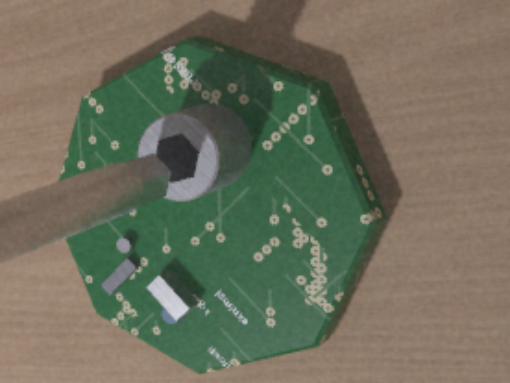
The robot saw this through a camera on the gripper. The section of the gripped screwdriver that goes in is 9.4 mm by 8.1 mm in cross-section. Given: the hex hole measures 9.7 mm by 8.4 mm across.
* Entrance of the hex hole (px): (176, 158)
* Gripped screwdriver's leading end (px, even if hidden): (150, 176)
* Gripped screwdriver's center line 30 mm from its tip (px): (51, 213)
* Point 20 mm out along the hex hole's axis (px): (114, 180)
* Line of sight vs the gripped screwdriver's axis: 33°
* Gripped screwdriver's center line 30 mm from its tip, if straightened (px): (51, 213)
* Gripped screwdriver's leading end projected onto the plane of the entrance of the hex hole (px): (168, 170)

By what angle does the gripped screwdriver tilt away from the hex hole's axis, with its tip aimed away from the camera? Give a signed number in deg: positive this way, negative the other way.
0

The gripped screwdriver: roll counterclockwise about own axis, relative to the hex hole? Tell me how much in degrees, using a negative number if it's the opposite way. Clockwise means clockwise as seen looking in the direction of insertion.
0

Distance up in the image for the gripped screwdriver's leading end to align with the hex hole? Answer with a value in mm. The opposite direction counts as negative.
1.6

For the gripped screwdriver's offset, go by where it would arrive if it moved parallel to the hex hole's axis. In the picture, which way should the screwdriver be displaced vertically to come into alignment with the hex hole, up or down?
Up

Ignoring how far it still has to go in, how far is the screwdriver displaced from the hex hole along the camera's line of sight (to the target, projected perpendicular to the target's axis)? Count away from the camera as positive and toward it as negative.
+2.2 mm

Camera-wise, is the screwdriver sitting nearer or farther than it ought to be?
farther
